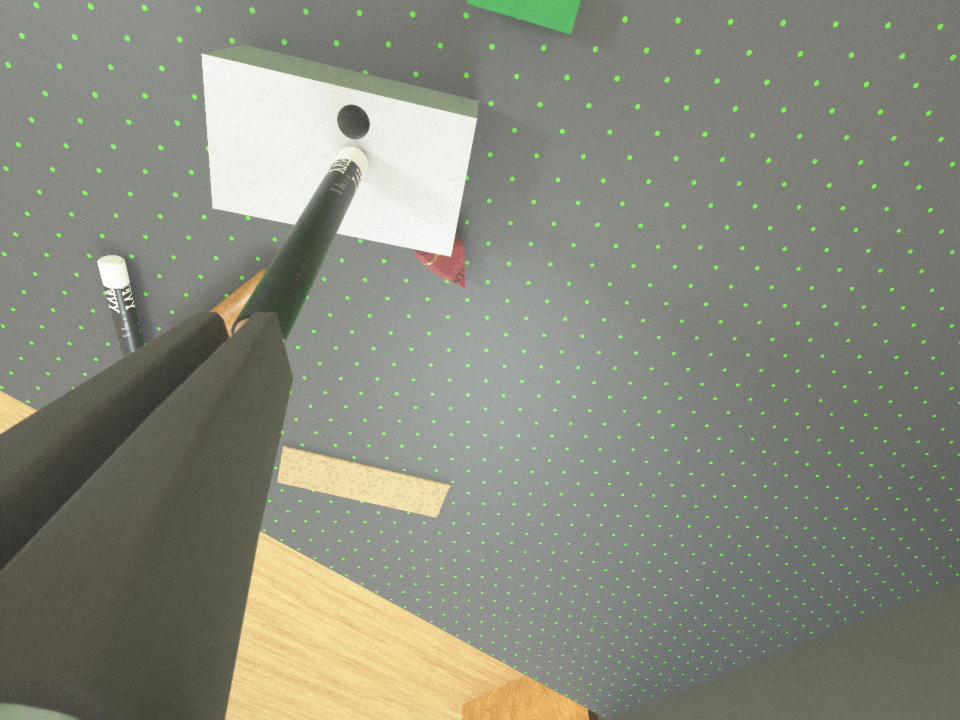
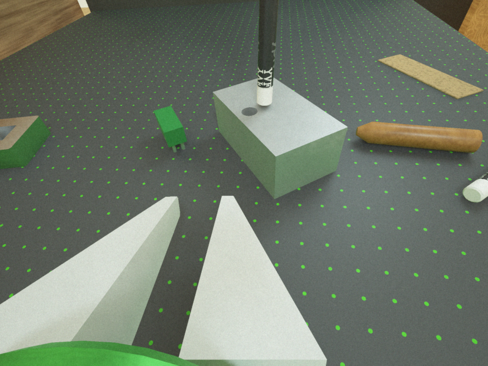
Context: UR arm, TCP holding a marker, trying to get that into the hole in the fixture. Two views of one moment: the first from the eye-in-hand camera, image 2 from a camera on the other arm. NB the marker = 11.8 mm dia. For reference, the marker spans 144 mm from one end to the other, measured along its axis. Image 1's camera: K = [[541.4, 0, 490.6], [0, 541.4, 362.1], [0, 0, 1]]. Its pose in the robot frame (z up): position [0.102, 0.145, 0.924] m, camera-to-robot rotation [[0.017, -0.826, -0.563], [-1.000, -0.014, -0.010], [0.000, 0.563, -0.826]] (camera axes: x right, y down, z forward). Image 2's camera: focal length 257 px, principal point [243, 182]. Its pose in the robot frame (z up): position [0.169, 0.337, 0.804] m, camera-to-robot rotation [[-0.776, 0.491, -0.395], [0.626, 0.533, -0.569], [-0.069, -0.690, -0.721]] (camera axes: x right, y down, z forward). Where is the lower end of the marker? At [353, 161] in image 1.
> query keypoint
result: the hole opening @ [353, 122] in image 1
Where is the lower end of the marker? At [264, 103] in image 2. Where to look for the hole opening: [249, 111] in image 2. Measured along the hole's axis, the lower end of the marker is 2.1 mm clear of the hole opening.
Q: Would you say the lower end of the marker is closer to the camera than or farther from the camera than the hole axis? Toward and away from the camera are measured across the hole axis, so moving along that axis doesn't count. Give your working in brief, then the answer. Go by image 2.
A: Image 2: leading end at [264, 103], hole at [249, 111]
Image 1: leading end at [353, 161], hole at [353, 122]
Let g be the gap along the axis, d the offset away from image 2's camera, and s the offset to the right in image 2
s ≈ 11.7 mm
In image 2 it looks 5.7 mm out along the axis: 0.86 g + 0.51 d - 0.02 s = 5.7
In image 1 it looks 10.1 mm across the axis (down is positive): 0.98 d + 0.2 s = 10.1
Solving: g = 2.2 mm, d = 7.9 mm
=> Farther

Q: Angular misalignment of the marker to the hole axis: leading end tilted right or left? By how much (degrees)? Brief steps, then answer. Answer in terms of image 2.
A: Leading end at [264, 103]
50 mm back along its center line: [267, 30]
If it were straight, that would be at [263, 32]
The difference has a component of 4.3 px right
At about 1.55 px/mm, that's 4.3 / 1.55 = 2.8 mm
Its tail end leans asin(2.8 / 50) = 3° that way, so its leading end points left
=> Left, 3 degrees

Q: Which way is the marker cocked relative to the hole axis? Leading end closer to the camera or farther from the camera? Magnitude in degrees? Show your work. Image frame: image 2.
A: Leading end at [264, 103]
50 mm back along its center line: [267, 30]
If it were straight, that would be at [263, 32]
The difference has a component of 1.6 px farther from the camera
At about 0.49 px/mm, that's 1.6 / 0.49 = 3.3 mm
Its tail end leans asin(3.3 / 50) = 4° that way, so its leading end points closer to the camera
=> Closer, 4 degrees
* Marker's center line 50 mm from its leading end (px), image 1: [324, 213]
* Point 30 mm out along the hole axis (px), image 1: [335, 139]
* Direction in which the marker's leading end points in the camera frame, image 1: [-0.01, -0.63, 0.78]
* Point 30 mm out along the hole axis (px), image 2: [247, 72]
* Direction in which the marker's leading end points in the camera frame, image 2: [0.01, 0.74, 0.68]
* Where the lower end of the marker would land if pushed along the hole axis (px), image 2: [264, 105]
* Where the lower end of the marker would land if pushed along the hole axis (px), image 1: [354, 159]
